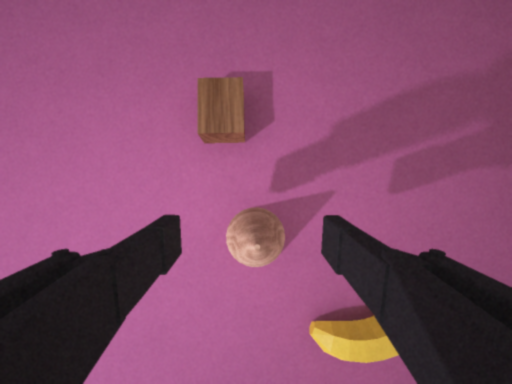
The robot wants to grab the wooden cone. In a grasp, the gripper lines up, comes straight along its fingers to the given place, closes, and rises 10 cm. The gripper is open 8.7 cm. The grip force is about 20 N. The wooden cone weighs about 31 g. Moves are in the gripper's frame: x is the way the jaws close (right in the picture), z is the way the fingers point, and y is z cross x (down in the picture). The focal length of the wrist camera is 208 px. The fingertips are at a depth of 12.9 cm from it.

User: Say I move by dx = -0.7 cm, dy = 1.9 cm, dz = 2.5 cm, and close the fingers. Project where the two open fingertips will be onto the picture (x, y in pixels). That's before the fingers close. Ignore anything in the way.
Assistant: (185, 246) and (300, 246)

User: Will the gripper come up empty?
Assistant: No

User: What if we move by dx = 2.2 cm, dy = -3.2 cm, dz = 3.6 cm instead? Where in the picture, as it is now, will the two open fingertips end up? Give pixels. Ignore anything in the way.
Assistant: (223, 177) and (336, 178)

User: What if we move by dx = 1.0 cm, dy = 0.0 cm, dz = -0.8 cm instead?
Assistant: (194, 240) and (343, 240)

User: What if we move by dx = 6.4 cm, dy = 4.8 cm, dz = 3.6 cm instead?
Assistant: (276, 274) and (380, 273)

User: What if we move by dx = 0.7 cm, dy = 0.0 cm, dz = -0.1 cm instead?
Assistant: (193, 235) and (334, 235)
